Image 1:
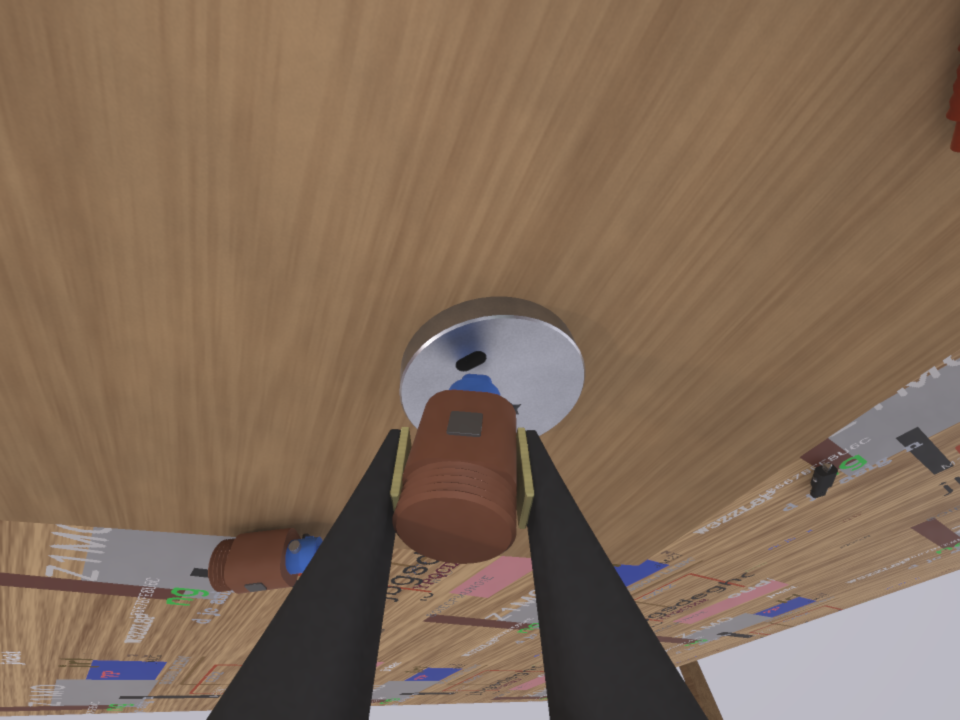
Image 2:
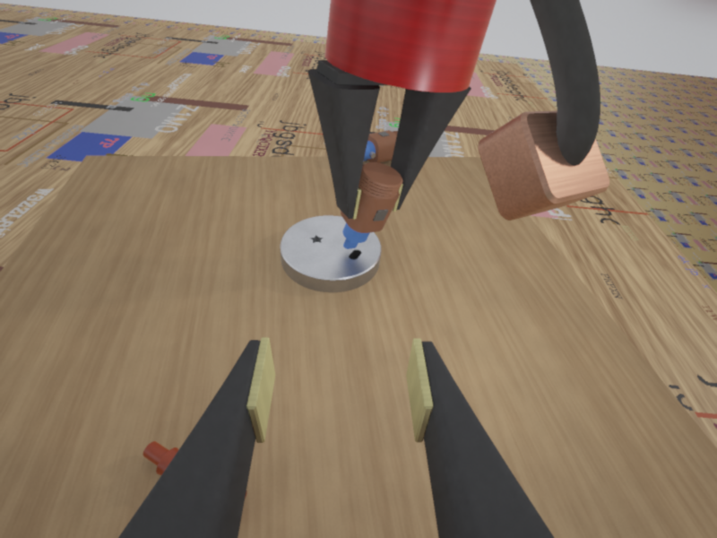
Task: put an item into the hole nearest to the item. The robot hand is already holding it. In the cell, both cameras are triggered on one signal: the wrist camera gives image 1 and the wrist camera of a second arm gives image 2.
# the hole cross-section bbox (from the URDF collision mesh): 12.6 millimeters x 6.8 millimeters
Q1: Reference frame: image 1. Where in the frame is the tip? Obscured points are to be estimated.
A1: [476, 380]
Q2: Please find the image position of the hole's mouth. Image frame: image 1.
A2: [471, 361]
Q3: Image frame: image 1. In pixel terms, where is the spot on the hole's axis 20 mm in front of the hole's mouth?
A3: [476, 398]
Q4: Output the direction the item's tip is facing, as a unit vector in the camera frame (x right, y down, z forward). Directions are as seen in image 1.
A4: [0.08, -0.50, 0.86]
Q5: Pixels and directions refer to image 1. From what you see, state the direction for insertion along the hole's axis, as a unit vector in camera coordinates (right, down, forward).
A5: [-0.12, -0.64, 0.76]
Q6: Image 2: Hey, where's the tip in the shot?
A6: [349, 246]
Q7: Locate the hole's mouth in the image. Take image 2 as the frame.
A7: [355, 254]
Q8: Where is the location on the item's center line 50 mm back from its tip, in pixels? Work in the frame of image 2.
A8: [373, 193]
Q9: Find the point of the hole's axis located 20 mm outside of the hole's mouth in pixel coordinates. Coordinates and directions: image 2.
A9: [357, 233]
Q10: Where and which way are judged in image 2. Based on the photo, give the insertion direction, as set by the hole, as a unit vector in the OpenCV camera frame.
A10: [-0.08, 0.74, 0.67]
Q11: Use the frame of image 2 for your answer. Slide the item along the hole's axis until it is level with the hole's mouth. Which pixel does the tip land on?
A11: [349, 251]
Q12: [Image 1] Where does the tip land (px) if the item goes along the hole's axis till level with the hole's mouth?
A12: [475, 371]
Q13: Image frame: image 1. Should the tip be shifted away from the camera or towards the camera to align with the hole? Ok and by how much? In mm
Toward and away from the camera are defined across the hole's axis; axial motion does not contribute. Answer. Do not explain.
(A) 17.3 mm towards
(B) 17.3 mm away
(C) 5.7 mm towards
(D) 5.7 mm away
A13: C
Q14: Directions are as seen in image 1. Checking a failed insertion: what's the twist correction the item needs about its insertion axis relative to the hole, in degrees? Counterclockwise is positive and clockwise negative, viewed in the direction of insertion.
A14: 32°
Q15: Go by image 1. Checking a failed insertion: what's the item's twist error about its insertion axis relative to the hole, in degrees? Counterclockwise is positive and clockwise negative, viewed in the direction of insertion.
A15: -32°
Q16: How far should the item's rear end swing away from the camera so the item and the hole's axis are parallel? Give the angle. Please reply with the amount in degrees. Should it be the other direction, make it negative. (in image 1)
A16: +11
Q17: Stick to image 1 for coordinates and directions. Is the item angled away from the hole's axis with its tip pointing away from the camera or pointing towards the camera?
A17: Away
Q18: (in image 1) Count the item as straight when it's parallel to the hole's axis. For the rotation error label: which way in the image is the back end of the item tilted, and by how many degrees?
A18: Left, 10°
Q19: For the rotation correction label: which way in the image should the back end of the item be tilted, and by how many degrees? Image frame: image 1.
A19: Right, 10°
